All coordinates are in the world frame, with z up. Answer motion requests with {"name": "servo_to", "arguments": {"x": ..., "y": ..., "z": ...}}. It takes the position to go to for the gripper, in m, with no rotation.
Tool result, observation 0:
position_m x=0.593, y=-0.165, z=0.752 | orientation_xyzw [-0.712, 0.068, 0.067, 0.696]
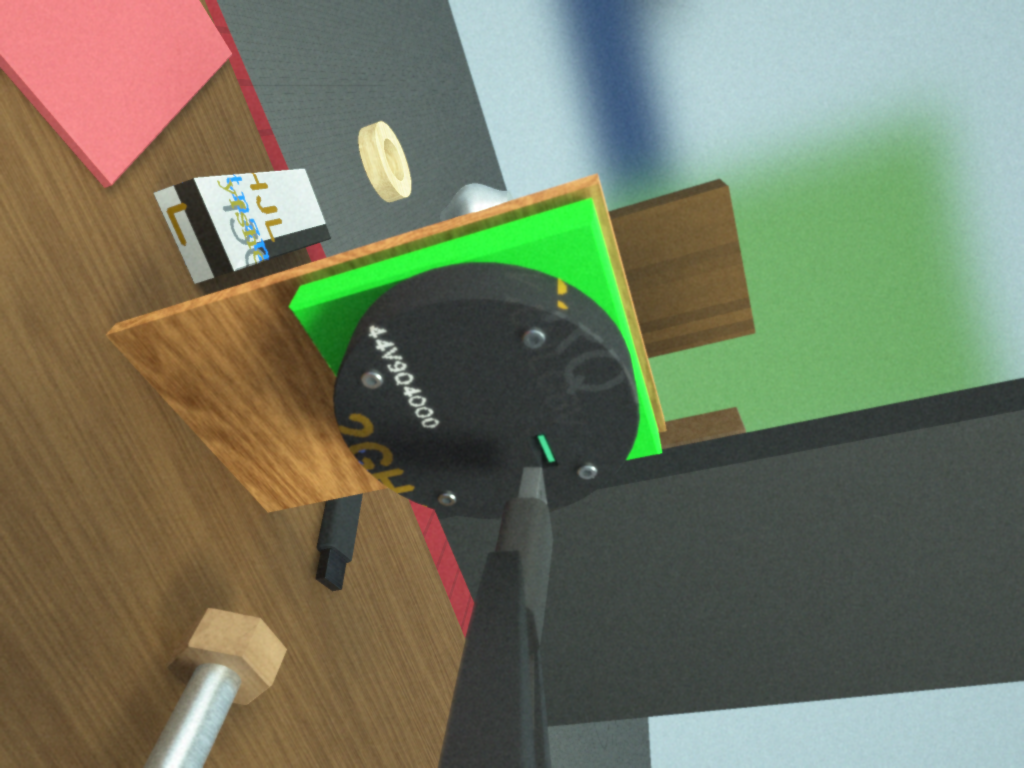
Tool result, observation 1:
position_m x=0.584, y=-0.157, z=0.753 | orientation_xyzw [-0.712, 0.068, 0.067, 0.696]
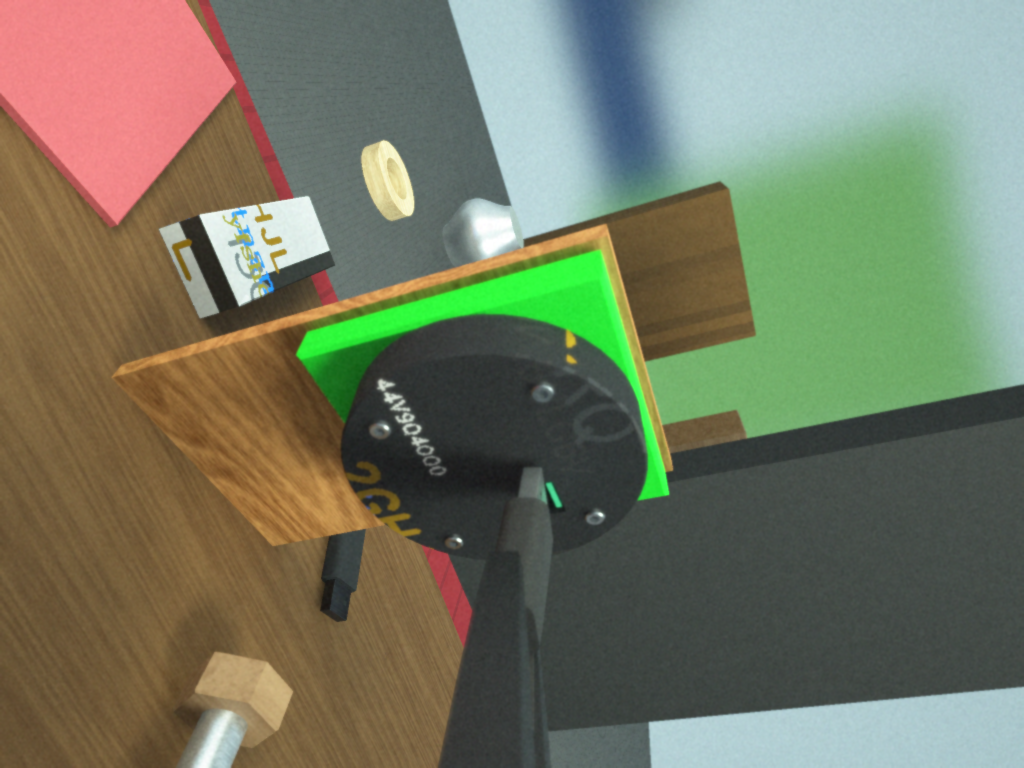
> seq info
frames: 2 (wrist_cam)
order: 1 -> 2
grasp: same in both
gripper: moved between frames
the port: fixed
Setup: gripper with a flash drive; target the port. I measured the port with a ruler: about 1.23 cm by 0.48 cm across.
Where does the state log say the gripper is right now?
x=0.584, y=-0.157, z=0.753
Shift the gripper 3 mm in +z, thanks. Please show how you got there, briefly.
Now at x=0.584, y=-0.157, z=0.753
Move by x=0.000, y=0.000, z=0.003
x: 0.584 + 0.000 = 0.584
y: -0.157 + 0.000 = -0.157
z: 0.753 + 0.003 = 0.756
Answer: {"name": "servo_to", "arguments": {"x": 0.584, "y": -0.157, "z": 0.756}}
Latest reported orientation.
[-0.712, 0.068, 0.067, 0.696]
